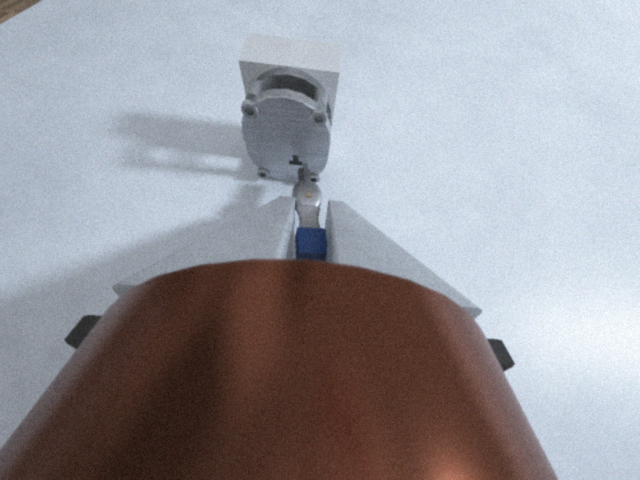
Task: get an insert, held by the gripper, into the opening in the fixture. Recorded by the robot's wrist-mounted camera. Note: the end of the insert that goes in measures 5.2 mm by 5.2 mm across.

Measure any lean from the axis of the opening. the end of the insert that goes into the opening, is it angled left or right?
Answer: left
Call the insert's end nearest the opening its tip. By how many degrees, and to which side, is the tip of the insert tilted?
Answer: 7.0° to the left
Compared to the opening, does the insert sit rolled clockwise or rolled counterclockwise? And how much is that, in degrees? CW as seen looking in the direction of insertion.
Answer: Can't tell exactly from this view: somewhere between 31.0° clockwise and 3.0° clockwise. I'd look again from closer, or from another side.
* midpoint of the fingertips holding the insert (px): (310, 211)
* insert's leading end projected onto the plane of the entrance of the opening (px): (305, 160)
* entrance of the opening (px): (295, 160)
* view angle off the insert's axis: 39.1°
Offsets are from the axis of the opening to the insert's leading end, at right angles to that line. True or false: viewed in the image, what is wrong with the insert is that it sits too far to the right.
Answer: True
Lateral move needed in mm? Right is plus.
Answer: -4.0 mm
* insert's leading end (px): (304, 166)
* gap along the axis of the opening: 3.5 mm
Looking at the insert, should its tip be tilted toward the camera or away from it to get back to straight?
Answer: toward
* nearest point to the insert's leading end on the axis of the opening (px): (294, 166)
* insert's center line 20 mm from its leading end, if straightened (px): (300, 206)
